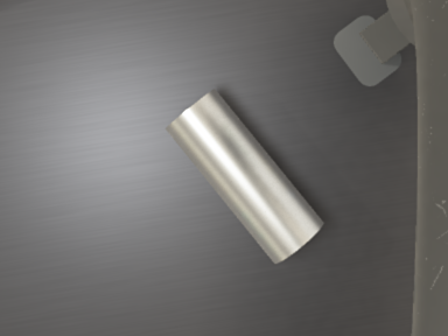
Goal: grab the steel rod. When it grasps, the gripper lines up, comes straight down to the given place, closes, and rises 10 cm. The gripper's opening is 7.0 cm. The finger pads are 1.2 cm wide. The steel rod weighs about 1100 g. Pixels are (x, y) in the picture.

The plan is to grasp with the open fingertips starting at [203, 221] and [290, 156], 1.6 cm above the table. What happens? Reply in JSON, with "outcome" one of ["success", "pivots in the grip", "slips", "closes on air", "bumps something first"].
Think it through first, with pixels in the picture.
Way in: clear.
The fingers overlap it by 2.5 cm from their tips.
Width at the pads: 4.1 cm
Once gripped, the pads press on it head-on.
Weight: about 1100 g
Center of mass: [244, 175], 0.8 cm horizontally from the middle of where it's gripped
The pads can hold that.
Answer: {"outcome": "success"}
